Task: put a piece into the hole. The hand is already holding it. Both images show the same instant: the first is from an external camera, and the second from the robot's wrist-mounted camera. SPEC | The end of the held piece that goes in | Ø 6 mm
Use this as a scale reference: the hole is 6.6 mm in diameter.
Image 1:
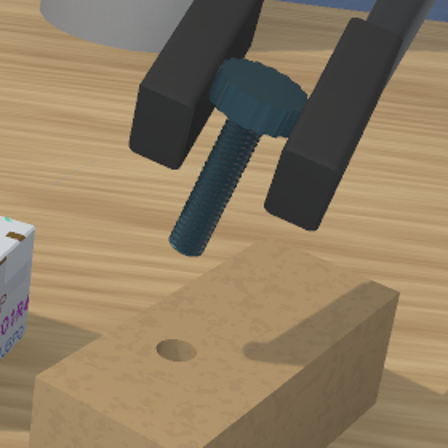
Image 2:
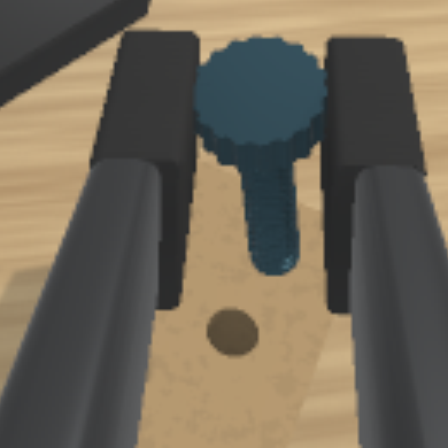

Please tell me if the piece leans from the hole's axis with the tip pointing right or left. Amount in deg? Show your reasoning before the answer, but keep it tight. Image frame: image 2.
Tip at [275, 255]
30 mm back along its center line: [259, 91]
If it were straight, that would be at [339, 93]
The difference has a component of 74.9 px left
At about 9.62 px/mm, that's 74.9 / 9.62 = 7.8 mm
Its tail end leans asin(7.8 / 30) = 15° that way, so its tip points right
Answer: 15 degrees right
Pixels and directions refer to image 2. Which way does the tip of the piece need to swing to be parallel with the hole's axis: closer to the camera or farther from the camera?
closer
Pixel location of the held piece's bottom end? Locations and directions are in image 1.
[185, 246]
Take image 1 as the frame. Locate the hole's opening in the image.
[176, 350]
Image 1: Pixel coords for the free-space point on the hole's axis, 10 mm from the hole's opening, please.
[184, 297]
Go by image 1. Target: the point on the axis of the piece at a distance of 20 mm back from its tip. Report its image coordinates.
[236, 142]
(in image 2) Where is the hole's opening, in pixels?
[232, 332]
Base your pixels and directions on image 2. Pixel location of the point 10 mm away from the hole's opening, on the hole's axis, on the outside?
[250, 287]
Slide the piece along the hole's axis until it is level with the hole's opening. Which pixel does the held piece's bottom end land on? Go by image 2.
[241, 339]
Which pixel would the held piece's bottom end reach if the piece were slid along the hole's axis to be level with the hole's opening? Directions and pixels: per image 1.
[171, 345]
